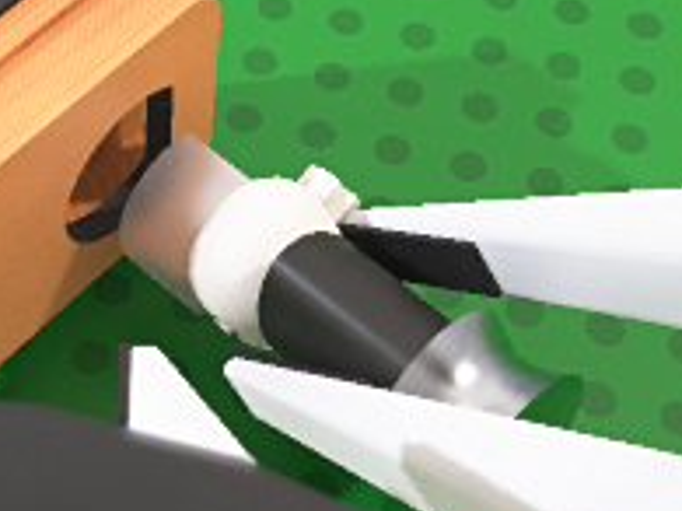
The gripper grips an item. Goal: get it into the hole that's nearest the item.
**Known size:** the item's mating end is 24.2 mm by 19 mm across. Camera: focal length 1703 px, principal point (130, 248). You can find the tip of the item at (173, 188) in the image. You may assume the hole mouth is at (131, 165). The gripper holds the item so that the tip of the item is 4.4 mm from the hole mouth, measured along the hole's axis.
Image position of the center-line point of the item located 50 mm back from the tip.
(439, 398)

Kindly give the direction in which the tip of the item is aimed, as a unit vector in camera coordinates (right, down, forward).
[-0.71, -0.58, 0.39]

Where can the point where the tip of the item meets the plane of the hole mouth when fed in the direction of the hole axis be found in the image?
(151, 171)

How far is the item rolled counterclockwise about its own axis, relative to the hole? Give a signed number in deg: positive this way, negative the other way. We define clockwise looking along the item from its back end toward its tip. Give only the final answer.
24

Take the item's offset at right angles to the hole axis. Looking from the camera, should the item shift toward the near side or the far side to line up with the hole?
Near side

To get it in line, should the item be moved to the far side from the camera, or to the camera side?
To the camera side, 7.2 mm.

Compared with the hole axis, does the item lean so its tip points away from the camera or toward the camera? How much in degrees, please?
away, 2°

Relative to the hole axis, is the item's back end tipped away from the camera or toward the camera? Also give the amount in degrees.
toward, 2°

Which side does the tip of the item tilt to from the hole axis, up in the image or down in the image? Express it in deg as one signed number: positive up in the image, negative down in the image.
1

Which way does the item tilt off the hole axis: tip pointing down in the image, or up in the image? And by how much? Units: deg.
up, 1°
